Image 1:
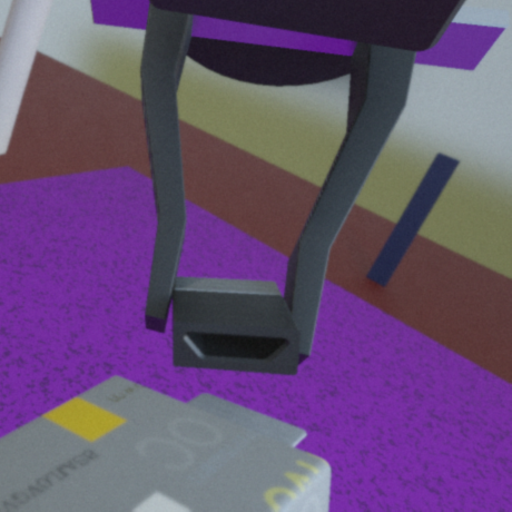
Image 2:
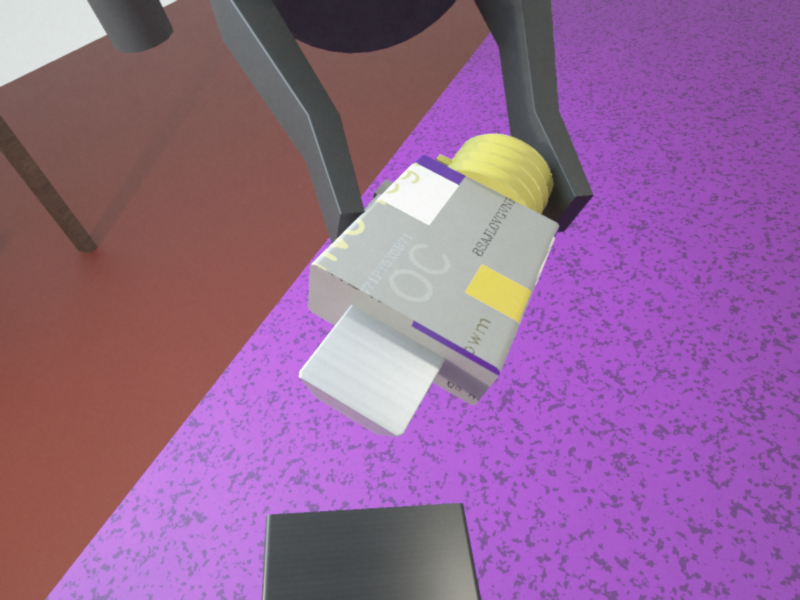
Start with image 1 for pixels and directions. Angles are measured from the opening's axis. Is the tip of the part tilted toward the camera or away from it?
away
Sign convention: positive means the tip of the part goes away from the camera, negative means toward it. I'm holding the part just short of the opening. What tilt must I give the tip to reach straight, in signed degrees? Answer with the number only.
-17
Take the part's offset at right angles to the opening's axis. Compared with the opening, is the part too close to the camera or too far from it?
Too far
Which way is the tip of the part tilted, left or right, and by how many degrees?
Right, 31 degrees
